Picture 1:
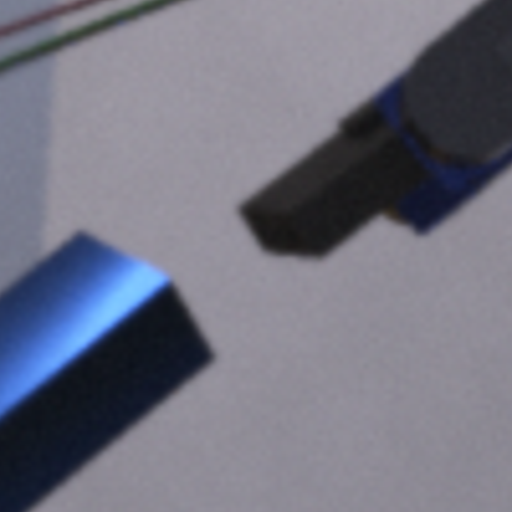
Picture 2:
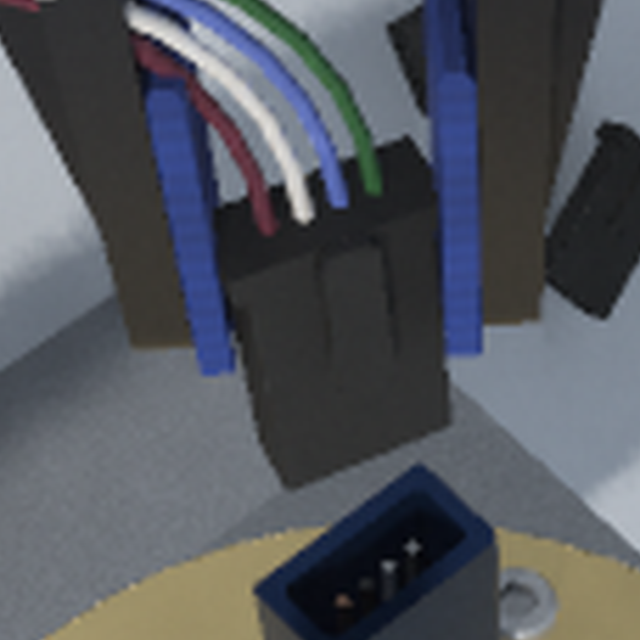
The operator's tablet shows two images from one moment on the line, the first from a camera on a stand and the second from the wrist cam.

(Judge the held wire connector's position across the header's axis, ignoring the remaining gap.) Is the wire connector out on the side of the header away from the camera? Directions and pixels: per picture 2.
Yes
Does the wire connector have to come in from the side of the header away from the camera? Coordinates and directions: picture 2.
Yes
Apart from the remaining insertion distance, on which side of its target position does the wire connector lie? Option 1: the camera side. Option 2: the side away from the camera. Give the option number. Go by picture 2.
2
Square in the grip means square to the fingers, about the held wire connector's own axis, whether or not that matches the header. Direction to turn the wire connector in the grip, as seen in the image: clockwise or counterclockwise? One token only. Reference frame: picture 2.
clockwise
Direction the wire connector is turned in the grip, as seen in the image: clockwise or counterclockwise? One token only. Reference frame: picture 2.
counterclockwise
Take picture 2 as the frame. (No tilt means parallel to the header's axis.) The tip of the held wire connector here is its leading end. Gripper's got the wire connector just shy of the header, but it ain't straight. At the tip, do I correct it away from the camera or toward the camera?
Away
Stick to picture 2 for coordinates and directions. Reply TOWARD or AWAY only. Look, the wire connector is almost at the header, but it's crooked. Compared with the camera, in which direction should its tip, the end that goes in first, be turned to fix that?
AWAY
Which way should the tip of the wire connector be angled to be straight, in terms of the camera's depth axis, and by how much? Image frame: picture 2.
Away from the camera, 2°
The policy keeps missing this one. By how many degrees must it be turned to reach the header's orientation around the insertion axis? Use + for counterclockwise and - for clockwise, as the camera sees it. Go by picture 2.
16°
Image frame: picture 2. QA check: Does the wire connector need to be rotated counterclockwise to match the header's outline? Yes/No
Yes
